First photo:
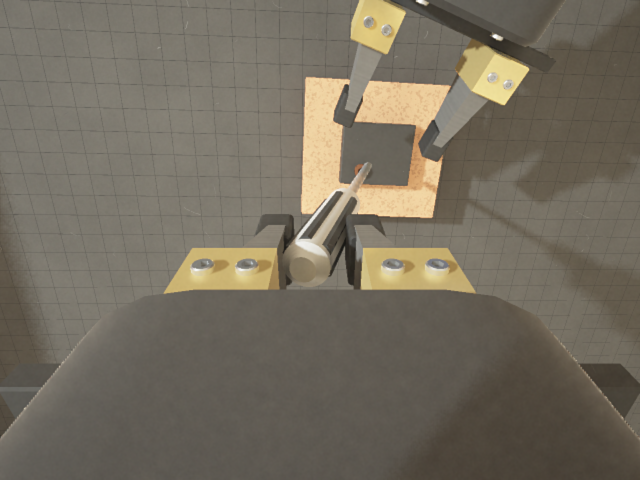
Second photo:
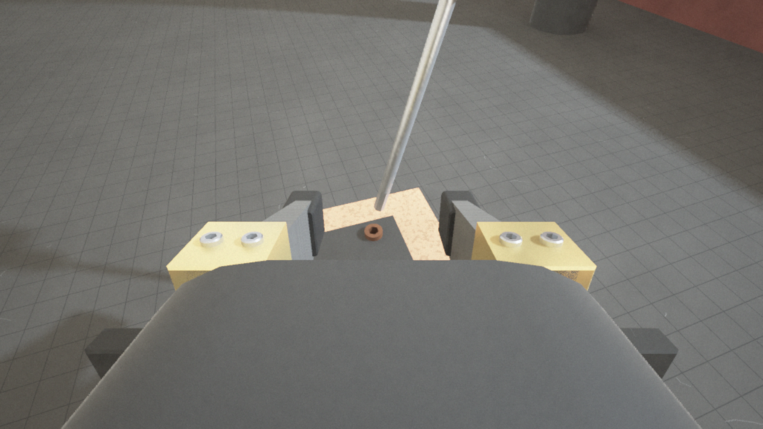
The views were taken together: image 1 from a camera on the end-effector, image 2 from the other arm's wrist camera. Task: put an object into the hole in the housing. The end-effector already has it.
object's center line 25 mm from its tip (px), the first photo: x=362, y=173
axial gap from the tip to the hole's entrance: 24 mm
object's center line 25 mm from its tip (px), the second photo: x=394, y=160
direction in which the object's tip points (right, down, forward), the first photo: [0.24, -0.37, 0.90]
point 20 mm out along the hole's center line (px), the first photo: x=366, y=177
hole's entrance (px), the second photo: x=373, y=230

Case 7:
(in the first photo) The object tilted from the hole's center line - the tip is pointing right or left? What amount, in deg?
right, 16.9°

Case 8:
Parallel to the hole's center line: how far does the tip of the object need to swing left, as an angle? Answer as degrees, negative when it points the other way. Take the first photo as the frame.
16.9

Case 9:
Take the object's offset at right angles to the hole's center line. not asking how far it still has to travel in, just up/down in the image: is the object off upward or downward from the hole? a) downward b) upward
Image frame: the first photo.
b

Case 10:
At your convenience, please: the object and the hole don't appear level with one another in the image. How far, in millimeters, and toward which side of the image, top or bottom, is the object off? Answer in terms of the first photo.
Toward the top, 8 mm
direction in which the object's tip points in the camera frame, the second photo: [-0.25, 0.73, 0.63]

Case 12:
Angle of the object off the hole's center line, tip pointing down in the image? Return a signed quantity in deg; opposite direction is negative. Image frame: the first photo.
-0.9
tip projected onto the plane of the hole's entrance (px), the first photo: x=361, y=159
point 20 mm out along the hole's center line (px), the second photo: x=372, y=202
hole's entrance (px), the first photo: x=361, y=171
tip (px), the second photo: x=378, y=208
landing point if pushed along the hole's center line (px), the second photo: x=379, y=242

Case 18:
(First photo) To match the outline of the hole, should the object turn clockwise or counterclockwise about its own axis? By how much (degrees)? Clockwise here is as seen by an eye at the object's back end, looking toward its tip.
Can't tell exactly from this view: probably between 29.0° clockwise and 3.0° counterclockwise. I'd look again from closer, or from another side.
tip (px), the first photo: x=368, y=165

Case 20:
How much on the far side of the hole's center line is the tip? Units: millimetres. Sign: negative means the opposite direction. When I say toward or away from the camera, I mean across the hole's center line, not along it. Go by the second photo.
-8

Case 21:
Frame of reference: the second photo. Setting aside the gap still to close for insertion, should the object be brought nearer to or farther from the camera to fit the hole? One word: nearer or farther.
farther
